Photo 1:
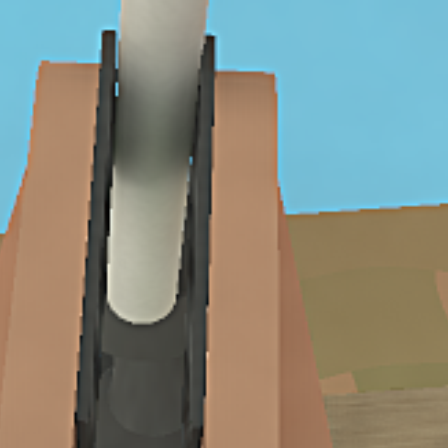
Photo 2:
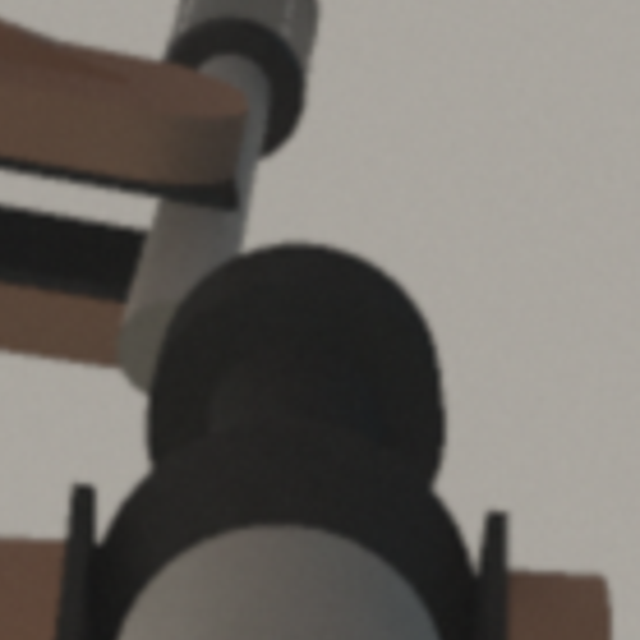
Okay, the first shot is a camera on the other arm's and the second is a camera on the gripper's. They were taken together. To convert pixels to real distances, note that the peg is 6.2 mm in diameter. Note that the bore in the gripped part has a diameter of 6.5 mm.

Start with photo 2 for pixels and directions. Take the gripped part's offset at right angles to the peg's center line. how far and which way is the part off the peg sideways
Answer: 8 mm right

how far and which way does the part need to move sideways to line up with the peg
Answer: 8 mm left

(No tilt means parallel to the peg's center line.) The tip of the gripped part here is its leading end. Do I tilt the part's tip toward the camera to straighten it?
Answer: Yes.

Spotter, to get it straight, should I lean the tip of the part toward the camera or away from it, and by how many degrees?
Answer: Toward the camera, 4°
